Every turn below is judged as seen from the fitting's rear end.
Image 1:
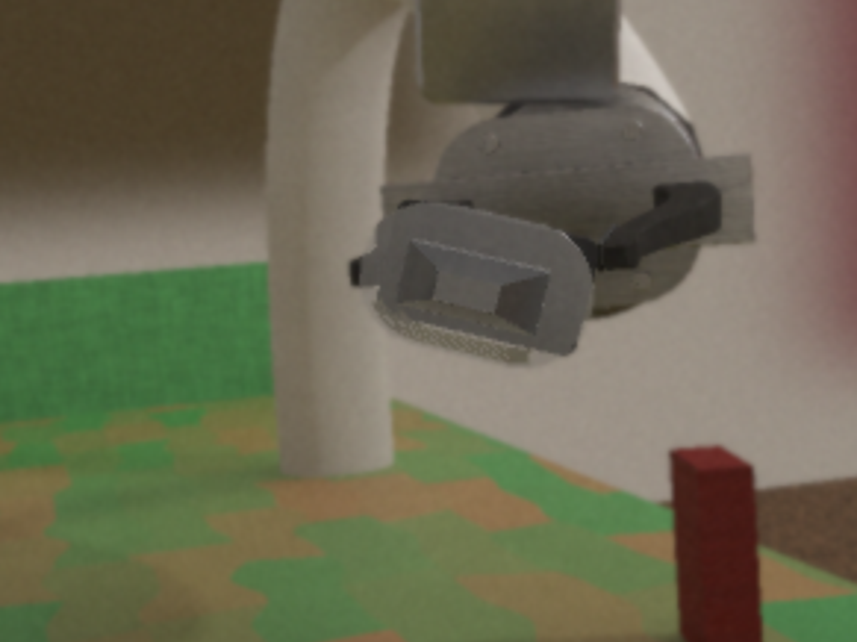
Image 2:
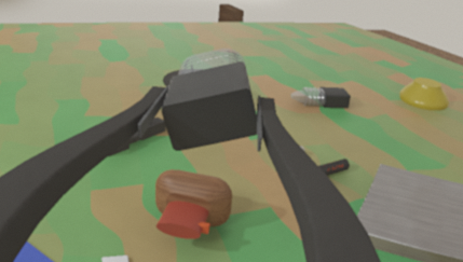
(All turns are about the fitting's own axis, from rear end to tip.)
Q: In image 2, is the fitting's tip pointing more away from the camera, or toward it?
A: away
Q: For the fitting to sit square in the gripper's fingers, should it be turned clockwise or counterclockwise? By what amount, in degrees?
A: 17.2 deg clockwise
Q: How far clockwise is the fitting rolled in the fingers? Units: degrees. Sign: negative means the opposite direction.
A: -17.2
